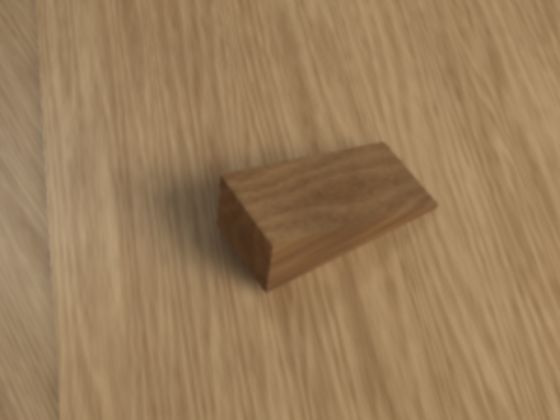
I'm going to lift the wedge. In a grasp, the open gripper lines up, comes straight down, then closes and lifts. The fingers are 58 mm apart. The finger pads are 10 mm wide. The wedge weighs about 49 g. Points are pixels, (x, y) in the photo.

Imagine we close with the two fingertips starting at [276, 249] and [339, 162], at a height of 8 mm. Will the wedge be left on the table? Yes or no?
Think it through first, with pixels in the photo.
Way in: a finger hits the wedge at [262, 217].
Answer: Yes
